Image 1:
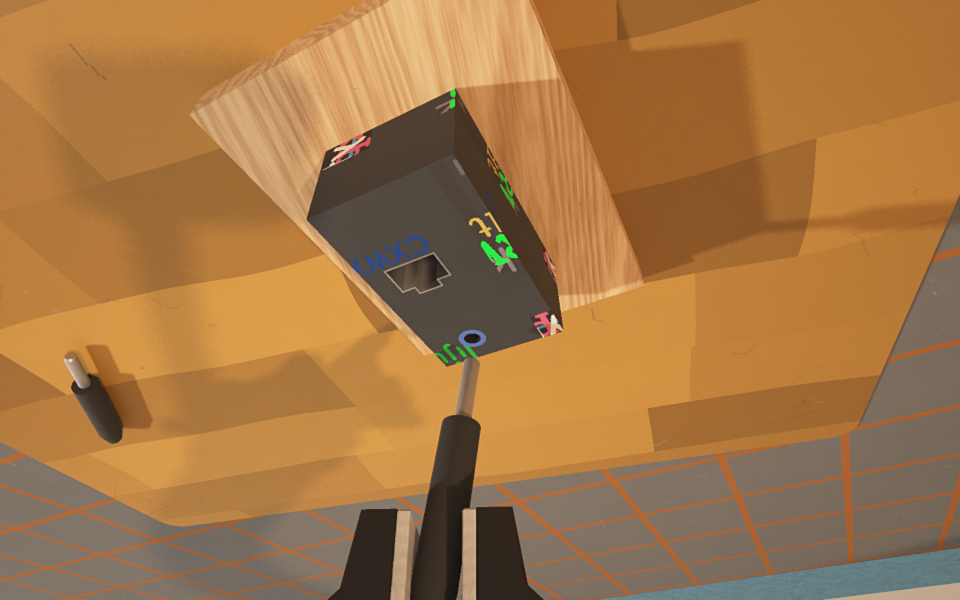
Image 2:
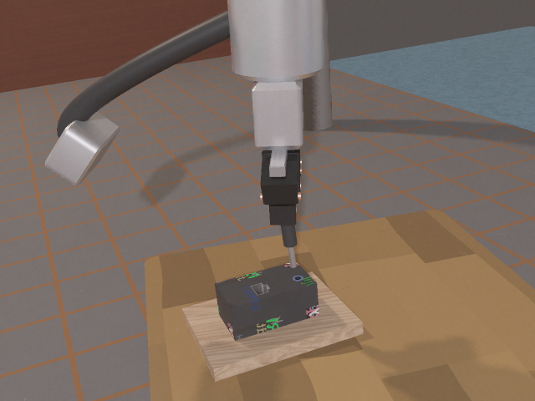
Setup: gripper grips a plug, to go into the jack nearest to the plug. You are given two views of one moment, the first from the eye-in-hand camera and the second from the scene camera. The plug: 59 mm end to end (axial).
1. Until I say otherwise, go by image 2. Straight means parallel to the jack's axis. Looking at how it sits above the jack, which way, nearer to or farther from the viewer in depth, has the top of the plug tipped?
Toward the viewer
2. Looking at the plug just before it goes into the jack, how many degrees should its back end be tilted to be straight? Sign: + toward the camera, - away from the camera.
-7.7°
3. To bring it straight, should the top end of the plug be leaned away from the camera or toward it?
Lean it 7.7 degrees away from the camera.
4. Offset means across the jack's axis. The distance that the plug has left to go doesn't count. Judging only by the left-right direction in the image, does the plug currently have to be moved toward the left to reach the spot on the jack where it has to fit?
No
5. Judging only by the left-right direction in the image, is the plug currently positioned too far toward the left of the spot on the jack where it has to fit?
Yes
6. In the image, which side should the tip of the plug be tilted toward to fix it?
Left
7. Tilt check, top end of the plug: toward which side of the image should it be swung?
Right
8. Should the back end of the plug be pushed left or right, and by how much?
Right, 2.6°
